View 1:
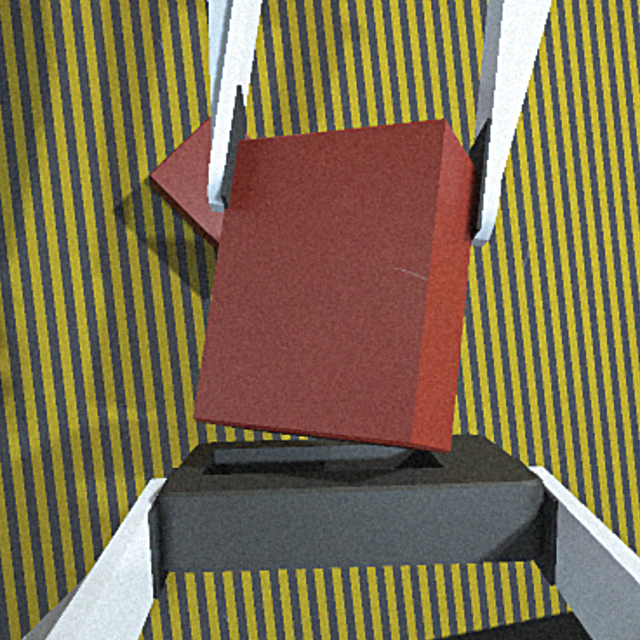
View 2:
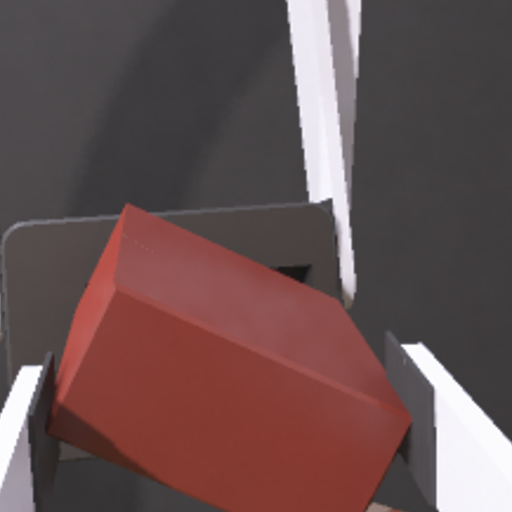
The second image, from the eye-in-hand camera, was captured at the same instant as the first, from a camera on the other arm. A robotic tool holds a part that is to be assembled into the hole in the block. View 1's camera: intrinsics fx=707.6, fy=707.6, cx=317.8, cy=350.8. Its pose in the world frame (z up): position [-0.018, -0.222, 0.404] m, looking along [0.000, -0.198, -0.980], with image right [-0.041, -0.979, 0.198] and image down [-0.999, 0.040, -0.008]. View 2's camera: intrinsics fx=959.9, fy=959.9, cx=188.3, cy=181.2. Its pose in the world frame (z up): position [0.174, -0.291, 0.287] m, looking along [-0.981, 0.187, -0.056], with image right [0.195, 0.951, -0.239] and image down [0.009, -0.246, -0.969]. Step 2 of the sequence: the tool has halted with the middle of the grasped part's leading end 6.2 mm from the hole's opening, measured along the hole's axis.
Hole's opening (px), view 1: (319, 457)
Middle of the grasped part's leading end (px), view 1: (320, 437)
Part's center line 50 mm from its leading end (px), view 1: (347, 226)
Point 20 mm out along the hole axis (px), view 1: (317, 374)
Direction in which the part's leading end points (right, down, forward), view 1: [-0.13, 0.98, -0.14]
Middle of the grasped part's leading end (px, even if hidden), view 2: (207, 303)
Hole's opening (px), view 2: (205, 334)
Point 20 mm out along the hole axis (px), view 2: (224, 344)
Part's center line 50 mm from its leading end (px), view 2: (222, 384)
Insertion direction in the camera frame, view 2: [-0.18, 0.05, 0.98]
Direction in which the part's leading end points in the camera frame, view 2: [-0.03, -0.16, 0.99]
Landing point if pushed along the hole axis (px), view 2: (202, 301)
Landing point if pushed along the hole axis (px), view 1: (321, 464)
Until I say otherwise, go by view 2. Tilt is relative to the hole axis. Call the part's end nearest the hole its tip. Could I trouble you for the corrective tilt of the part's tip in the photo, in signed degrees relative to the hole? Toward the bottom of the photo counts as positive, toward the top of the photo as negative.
+12.0°
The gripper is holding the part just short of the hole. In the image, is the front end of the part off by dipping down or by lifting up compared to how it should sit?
up
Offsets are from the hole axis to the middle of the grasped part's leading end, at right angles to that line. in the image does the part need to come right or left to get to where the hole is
right
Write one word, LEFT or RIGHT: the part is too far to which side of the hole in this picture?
LEFT
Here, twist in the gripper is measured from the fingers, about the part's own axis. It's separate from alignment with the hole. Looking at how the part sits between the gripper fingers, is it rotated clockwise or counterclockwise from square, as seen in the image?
Clockwise
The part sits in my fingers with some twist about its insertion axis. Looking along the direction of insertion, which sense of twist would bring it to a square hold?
Counterclockwise
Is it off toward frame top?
Yes
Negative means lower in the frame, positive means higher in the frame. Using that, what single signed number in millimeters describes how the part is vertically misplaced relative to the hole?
+7.5 mm
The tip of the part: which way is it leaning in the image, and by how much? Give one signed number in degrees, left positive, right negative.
-8.2°
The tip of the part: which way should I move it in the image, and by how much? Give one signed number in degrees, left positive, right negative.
8.2°
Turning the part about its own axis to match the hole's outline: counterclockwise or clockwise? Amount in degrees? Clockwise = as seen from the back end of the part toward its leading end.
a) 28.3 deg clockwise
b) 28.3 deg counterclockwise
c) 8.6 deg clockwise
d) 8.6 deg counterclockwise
b
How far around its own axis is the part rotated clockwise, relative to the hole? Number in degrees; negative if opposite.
28.3
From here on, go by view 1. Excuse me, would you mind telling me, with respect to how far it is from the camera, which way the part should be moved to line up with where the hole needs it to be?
Farther from the camera
